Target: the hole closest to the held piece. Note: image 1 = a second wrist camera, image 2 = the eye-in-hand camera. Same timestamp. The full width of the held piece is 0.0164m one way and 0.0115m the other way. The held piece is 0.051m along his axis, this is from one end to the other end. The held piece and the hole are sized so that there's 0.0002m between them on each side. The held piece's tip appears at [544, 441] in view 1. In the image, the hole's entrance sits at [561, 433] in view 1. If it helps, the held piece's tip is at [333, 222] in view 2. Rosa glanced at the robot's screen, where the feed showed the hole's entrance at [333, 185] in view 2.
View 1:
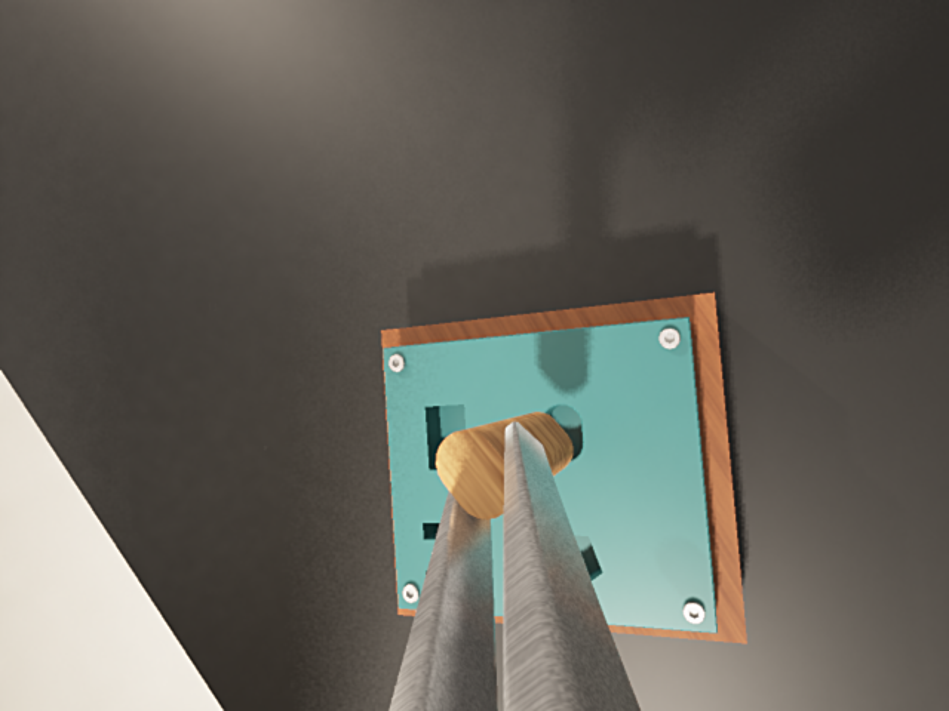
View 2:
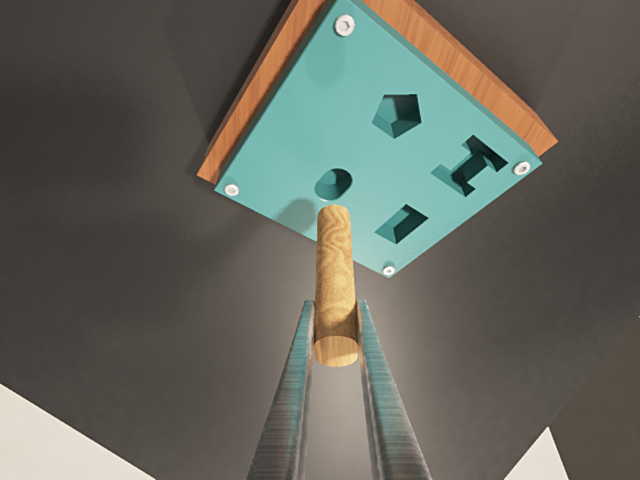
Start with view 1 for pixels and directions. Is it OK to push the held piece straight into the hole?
Not yet. Twist the held piece 37° clockwise, as seen from its rear end. Then guide it straight in.
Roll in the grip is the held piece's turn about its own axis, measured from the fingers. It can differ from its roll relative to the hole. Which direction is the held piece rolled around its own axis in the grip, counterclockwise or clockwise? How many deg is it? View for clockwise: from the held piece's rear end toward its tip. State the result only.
0°
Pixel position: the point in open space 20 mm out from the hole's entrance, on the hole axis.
[545, 441]
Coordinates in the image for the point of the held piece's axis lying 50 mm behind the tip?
[476, 473]
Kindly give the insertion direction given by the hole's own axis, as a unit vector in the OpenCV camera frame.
[0.35, 0.03, 0.94]
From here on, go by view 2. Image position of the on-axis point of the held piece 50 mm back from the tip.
[335, 350]
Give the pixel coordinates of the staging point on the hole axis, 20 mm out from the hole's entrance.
[333, 219]
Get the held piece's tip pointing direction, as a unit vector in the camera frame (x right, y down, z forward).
[0.01, -0.71, 0.70]
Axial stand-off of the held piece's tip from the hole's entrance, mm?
21 mm
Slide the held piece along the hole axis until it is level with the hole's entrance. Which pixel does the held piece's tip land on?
[333, 185]
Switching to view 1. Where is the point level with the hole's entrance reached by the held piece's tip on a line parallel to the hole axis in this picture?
[561, 433]
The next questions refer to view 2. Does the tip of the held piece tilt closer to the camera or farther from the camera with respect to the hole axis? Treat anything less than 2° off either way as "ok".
ok
